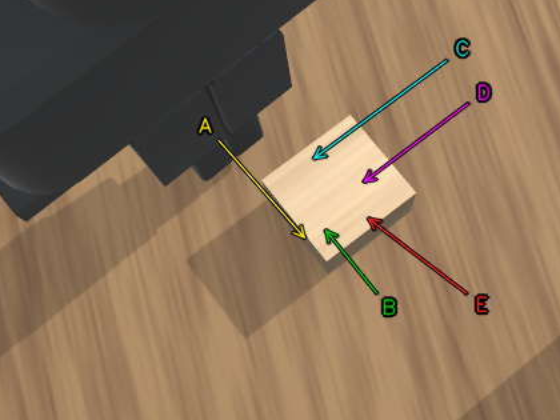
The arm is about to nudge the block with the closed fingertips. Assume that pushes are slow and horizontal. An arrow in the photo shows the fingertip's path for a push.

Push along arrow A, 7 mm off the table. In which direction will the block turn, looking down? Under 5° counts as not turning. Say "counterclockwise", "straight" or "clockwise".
counterclockwise
